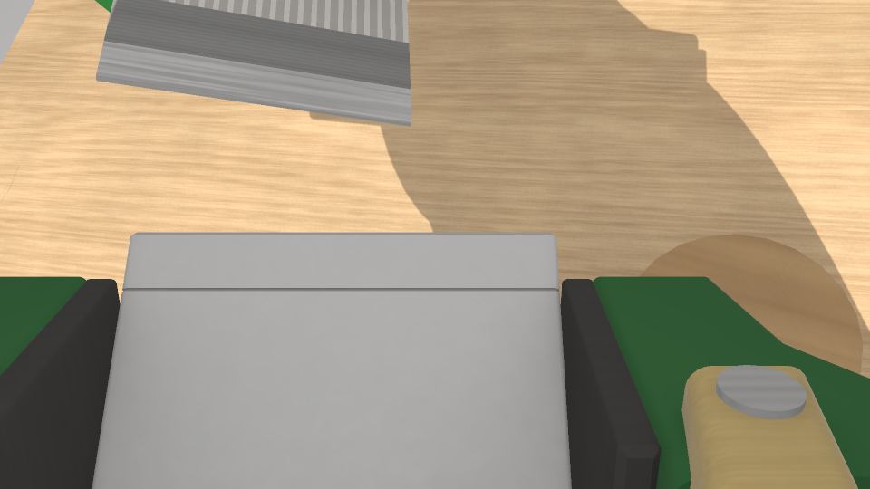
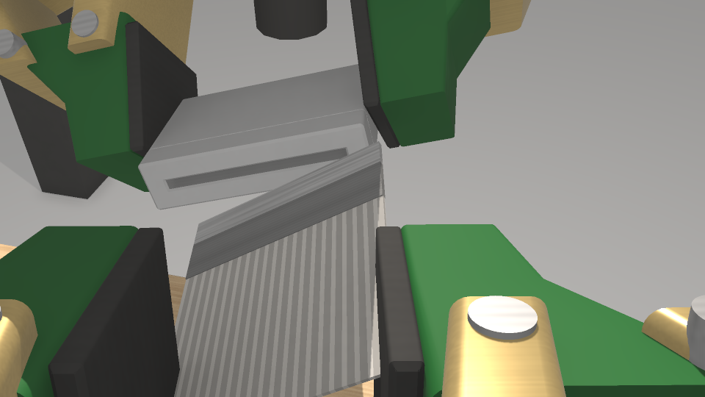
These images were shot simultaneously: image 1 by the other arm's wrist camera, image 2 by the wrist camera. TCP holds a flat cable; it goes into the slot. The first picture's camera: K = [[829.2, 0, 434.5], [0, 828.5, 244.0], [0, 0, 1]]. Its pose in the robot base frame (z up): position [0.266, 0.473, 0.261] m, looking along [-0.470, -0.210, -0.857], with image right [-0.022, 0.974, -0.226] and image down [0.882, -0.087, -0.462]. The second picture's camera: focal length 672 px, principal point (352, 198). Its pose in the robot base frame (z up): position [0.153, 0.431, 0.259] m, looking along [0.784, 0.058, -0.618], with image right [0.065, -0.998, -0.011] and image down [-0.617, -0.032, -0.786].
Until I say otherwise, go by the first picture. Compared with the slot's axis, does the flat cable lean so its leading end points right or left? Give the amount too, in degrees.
Right, 1°
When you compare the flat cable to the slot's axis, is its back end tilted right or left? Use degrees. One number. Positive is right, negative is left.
-1
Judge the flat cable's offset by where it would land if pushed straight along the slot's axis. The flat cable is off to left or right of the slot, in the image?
Left
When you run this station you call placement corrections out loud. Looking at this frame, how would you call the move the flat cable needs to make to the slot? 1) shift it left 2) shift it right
2
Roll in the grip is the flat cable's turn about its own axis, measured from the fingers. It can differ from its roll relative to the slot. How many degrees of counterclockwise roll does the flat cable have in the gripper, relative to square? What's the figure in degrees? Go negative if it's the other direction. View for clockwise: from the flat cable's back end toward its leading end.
29
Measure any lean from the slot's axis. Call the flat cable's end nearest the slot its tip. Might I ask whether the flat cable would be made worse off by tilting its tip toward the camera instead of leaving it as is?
Yes
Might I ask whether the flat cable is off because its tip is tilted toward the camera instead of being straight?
Yes
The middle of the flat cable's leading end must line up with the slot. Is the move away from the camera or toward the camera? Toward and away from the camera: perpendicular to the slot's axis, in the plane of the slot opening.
Away
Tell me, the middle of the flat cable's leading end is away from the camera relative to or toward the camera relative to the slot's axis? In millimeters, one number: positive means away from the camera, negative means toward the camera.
-2
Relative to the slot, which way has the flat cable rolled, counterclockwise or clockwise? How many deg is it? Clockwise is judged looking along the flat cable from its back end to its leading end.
Counterclockwise, 16°
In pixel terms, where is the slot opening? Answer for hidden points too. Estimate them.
(348, 249)
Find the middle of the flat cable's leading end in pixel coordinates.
(260, 102)
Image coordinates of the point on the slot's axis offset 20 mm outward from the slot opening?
(356, 55)
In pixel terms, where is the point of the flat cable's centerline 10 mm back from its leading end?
(268, 21)
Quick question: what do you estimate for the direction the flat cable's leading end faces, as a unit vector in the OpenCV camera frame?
[0.04, 0.85, -0.52]
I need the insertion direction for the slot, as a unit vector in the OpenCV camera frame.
[0.00, 0.92, -0.38]
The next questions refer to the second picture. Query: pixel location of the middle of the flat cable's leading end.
(285, 186)
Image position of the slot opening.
(254, 170)
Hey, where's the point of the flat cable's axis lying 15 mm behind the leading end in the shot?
(276, 272)
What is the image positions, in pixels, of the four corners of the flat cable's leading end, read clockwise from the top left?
(201, 222), (375, 142), (377, 146), (204, 225)
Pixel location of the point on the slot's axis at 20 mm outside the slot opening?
(223, 251)
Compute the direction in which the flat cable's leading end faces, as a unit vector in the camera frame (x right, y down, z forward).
[-0.01, -0.65, 0.76]
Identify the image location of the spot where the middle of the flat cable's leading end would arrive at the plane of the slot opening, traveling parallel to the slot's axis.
(298, 140)
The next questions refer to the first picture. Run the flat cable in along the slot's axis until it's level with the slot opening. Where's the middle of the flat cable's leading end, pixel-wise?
(248, 233)
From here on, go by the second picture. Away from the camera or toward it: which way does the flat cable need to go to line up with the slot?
away
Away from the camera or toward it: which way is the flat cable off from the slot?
toward
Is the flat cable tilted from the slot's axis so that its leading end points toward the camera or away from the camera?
Toward
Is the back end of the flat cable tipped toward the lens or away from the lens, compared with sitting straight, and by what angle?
Away from the lens, 6°
